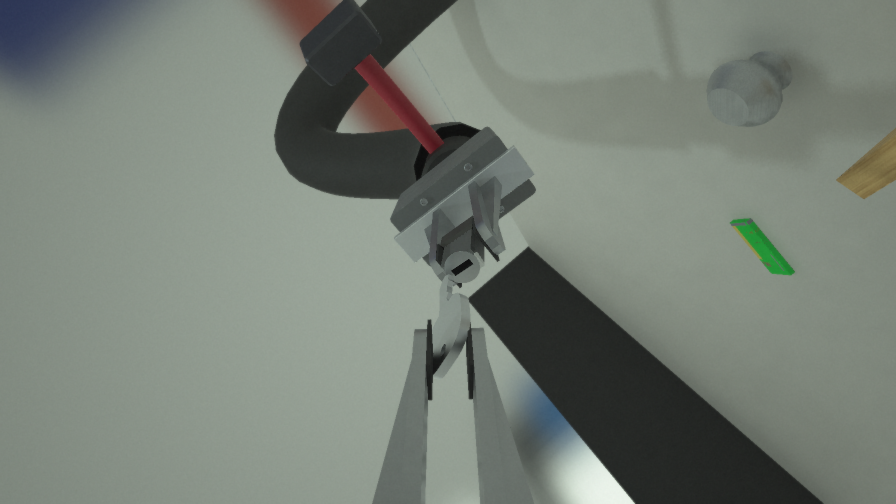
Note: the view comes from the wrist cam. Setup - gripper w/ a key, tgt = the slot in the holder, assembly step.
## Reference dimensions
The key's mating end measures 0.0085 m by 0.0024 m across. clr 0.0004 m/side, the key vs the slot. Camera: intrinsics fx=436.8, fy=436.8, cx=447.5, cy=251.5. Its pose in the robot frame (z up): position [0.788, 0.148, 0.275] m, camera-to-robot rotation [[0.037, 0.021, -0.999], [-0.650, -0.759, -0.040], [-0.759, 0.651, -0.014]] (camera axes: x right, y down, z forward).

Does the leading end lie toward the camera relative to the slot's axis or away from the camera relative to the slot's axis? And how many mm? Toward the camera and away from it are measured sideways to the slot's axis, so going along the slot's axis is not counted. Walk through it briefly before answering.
Leading end at (446, 278), slot at (462, 267)
Gap along the axis ≈ 0.4 mm
Pushed straight in, it lands at (446, 278)
Its miss has a component of 13.0 px away from the camera
Scale that way ≈ 2.17 px/mm
Offset = 13.0 / 2.17 = 6.0 mm
Answer: Away, 6.0 mm
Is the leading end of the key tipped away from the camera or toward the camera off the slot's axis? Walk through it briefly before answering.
If it were straight, the key would be seen about 28° from end-on
It's seen about 34° from end-on
Its tail end leans 34 - 28 = 6° away from the camera, so its leading end points toward the camera
Answer: Toward
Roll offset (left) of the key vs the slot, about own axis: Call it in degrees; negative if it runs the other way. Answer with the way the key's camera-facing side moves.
25
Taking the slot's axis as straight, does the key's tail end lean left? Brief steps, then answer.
Leading end at (446, 278)
30 mm back along its center line: (447, 326)
If it were straight, that would be at (440, 318)
The difference has a component of 7.8 px right
At about 2.85 px/mm, that's 7.8 / 2.85 = 2.7 mm
Its tail end leans asin(2.7 / 30) = 5° that way, so its leading end points left
Answer: No
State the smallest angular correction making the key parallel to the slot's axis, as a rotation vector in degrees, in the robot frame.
[-2, 1, 7]
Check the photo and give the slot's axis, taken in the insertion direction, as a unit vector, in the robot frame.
[-0.92, 0.23, -0.33]
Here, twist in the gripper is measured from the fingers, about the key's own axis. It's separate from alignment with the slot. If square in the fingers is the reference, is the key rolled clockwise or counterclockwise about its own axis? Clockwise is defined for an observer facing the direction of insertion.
Clockwise
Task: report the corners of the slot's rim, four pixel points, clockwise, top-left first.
(450, 270), (468, 258), (473, 264), (455, 276)
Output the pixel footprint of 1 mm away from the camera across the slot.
2.2
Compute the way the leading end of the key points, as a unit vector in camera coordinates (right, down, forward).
[-0.01, -0.50, 0.86]
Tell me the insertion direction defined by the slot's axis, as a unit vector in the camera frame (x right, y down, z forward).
[0.07, -0.41, 0.91]
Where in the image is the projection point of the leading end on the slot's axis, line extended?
(462, 267)
